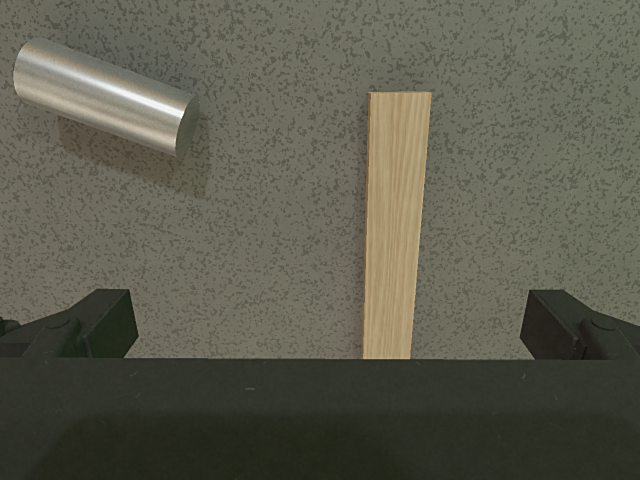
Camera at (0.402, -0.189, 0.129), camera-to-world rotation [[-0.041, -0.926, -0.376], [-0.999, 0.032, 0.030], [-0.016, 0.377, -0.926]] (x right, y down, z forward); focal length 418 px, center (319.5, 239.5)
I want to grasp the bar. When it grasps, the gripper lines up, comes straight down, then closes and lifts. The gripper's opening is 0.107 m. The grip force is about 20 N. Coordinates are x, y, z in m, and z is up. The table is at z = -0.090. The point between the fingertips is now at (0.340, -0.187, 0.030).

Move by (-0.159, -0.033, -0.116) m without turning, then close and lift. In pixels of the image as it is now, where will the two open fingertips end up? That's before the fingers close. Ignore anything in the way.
(304, 421) and (463, 423)

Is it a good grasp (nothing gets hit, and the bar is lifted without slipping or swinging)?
No
